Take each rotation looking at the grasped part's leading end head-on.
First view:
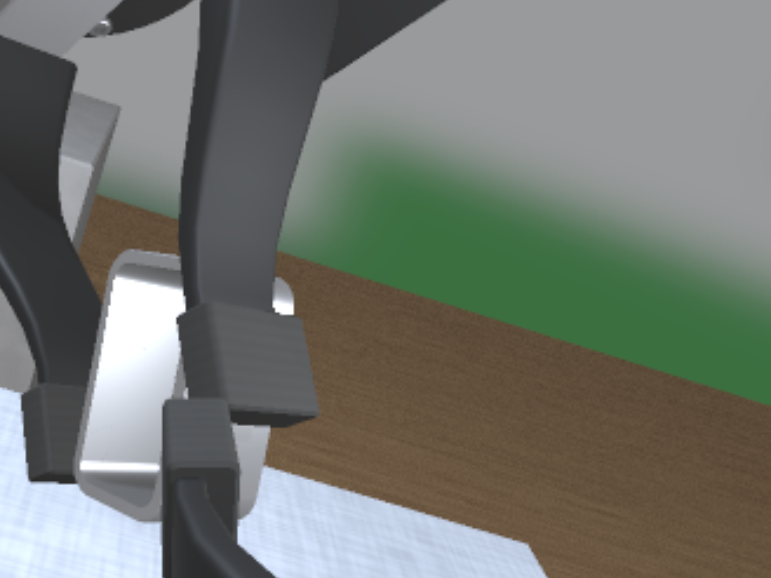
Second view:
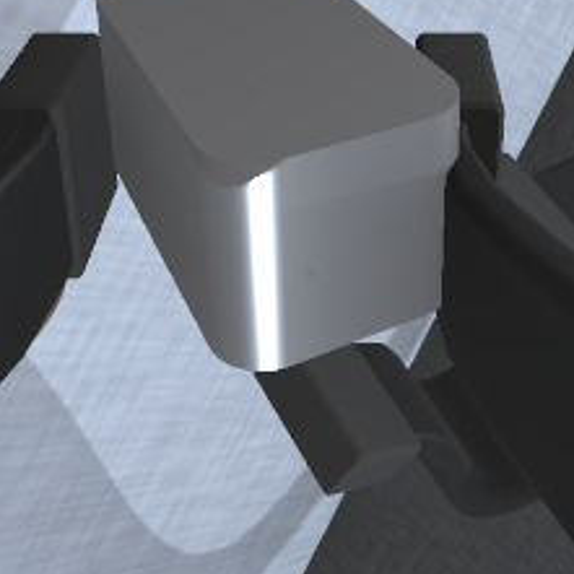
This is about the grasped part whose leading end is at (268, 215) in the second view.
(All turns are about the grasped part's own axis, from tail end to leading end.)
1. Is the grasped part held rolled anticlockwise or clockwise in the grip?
Clockwise
